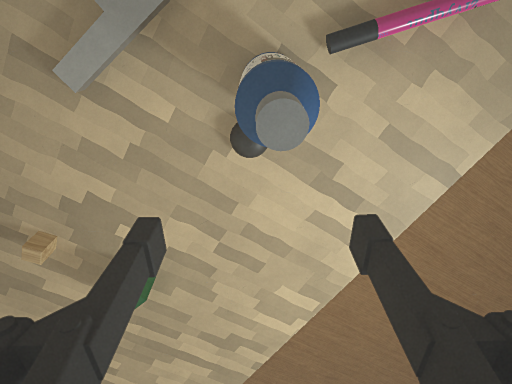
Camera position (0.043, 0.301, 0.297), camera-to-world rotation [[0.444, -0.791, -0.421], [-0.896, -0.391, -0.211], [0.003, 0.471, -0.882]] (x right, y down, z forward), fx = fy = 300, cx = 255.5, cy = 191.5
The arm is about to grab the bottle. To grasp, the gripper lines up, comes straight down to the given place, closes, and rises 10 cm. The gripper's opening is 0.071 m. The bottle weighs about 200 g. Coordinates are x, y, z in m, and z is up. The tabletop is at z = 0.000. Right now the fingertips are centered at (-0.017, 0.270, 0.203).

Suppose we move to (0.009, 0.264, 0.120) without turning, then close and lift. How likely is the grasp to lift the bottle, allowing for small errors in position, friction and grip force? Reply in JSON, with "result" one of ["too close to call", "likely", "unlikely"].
{"result": "likely"}

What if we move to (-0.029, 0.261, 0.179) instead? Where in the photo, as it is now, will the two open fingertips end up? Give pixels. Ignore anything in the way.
(186, 229) and (336, 227)

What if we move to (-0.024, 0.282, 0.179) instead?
(148, 204) and (304, 202)

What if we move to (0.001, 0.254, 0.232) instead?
(209, 269) and (461, 266)

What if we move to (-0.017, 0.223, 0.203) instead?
(272, 276) and (443, 274)
